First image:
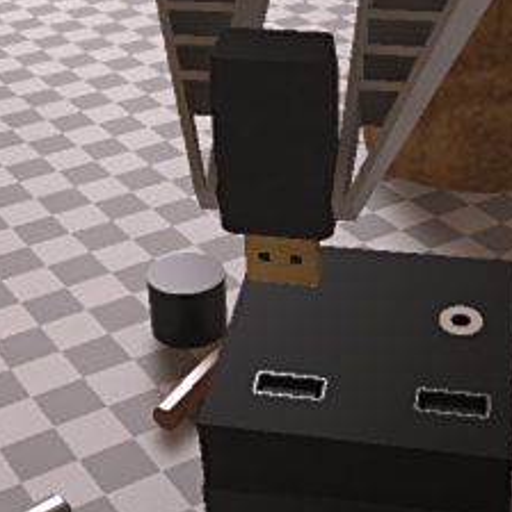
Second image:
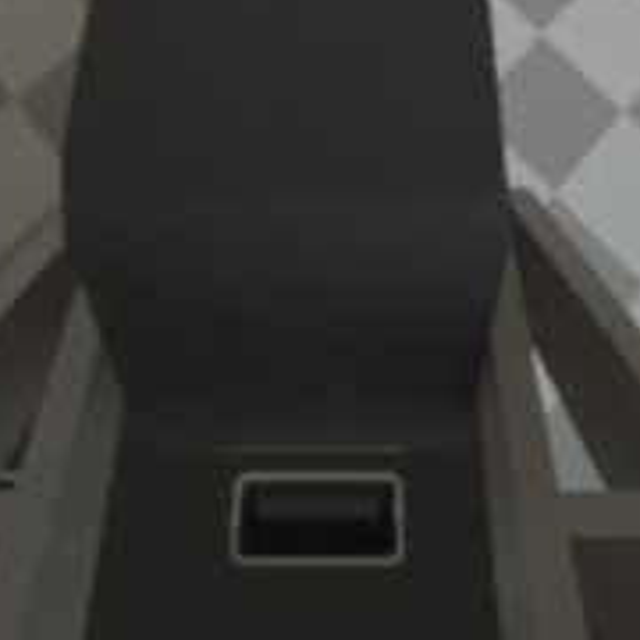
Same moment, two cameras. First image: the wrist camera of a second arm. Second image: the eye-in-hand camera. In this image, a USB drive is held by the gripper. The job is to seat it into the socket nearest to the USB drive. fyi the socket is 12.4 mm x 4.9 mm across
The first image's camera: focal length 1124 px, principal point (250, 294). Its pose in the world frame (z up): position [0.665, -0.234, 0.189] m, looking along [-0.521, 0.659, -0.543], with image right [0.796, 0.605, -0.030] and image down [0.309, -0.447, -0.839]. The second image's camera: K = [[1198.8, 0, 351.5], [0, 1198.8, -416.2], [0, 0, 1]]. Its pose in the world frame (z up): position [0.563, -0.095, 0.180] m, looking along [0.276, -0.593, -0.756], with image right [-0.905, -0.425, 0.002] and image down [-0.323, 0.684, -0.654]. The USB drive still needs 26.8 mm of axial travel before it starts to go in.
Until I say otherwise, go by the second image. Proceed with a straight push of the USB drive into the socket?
Yes. It's lined up and straight, so slide it straight in.
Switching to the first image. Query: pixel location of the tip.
(283, 275)
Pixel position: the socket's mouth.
(289, 385)
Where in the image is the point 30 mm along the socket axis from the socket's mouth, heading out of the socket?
(283, 260)
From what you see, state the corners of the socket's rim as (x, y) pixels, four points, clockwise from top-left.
(259, 372), (325, 379), (321, 398), (254, 391)
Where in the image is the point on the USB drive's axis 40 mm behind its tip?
(273, 67)
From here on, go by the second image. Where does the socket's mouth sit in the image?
(317, 517)
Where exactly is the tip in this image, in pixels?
(310, 409)
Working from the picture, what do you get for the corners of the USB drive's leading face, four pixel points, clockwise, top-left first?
(219, 368), (404, 368), (406, 452), (213, 452)
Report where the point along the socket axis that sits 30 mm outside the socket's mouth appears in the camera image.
(309, 397)
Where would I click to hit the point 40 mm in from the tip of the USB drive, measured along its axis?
(289, 117)
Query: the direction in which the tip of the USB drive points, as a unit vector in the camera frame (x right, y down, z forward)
[0.00, 0.76, 0.66]
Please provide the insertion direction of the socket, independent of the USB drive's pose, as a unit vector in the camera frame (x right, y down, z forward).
[0.00, 0.76, 0.65]
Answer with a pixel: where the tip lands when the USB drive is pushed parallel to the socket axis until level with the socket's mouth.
(317, 514)
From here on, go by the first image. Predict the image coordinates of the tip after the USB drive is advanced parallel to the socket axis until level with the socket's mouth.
(289, 386)
